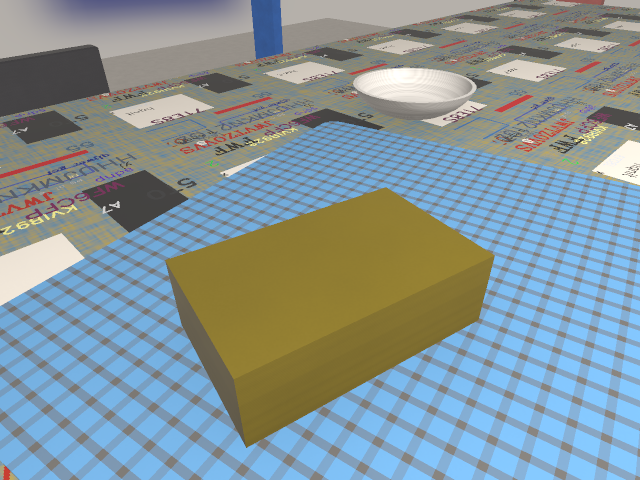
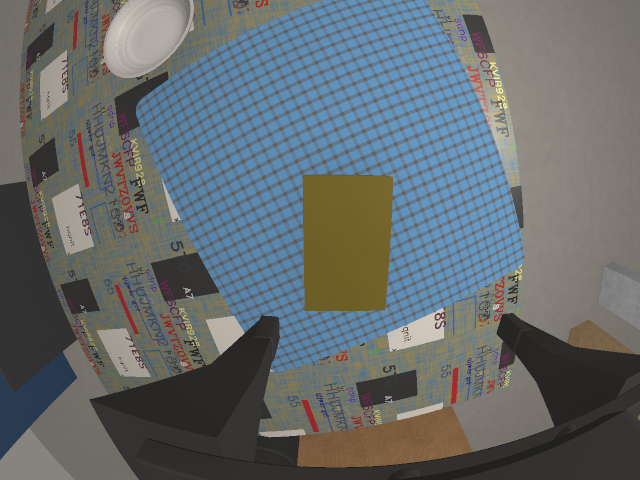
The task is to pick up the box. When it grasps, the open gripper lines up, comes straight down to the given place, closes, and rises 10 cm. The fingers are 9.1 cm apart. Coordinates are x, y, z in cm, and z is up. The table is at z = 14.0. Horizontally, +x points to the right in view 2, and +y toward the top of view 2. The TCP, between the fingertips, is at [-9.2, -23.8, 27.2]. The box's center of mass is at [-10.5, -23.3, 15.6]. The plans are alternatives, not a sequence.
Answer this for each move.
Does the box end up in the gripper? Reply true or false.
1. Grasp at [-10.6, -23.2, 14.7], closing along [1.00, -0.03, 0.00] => true
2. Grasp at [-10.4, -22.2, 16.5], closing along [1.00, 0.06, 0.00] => true
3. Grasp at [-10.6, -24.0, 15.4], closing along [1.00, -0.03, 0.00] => true
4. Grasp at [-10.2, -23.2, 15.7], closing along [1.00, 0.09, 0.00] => true
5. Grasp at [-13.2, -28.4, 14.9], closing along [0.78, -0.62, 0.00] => false
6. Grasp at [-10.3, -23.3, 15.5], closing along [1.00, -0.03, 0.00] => true
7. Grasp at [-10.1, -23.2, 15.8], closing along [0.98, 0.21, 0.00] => true
